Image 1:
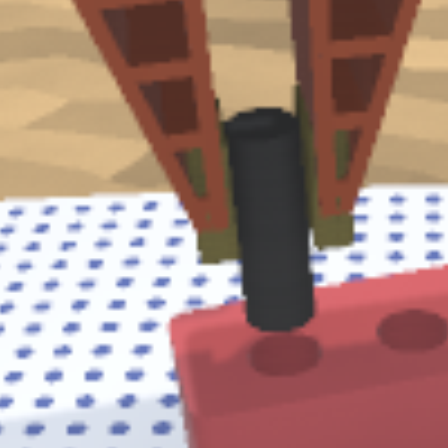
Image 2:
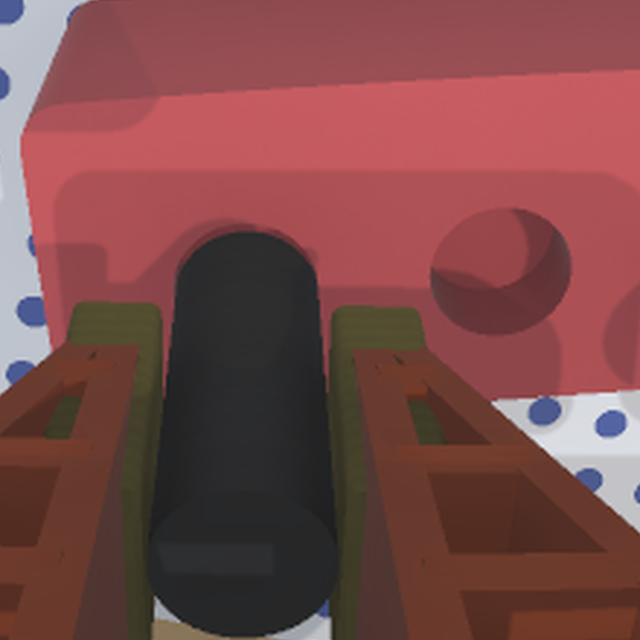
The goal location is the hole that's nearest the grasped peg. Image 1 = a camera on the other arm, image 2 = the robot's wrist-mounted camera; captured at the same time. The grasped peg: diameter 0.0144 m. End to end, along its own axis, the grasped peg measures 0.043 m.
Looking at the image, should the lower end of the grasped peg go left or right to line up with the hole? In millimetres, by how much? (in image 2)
0 mm

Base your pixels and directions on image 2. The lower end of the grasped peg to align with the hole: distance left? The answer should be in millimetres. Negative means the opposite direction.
0

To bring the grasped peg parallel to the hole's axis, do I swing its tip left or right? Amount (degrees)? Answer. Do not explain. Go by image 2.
0.0 degrees

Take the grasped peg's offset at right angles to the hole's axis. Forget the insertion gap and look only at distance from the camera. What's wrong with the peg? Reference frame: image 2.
Too close to the camera.

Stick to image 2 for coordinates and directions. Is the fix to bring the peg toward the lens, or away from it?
Away from the lens, 4 mm.
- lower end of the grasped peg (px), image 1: [280, 312]
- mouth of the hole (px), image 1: [284, 354]
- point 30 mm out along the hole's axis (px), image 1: [272, 228]
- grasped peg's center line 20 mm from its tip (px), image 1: [272, 228]
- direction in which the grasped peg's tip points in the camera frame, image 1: [0.09, 0.75, 0.65]
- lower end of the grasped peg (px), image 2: [247, 295]
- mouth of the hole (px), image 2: [245, 289]
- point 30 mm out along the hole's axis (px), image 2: [242, 449]
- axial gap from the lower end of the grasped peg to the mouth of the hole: 8 mm
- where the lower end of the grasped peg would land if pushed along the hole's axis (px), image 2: [247, 259]
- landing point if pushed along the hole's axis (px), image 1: [283, 344]

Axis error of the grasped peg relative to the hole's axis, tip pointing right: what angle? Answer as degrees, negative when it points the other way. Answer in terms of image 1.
0.1
